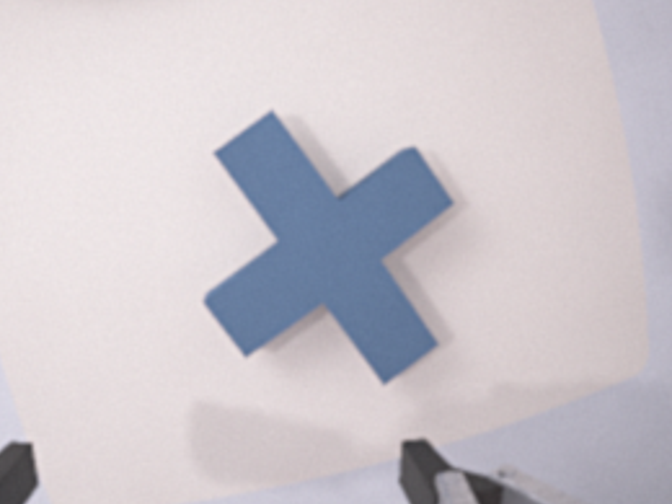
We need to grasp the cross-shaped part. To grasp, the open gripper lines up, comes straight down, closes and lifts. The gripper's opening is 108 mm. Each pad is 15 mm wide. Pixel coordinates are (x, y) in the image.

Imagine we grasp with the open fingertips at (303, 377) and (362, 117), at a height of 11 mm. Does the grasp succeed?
Yes.
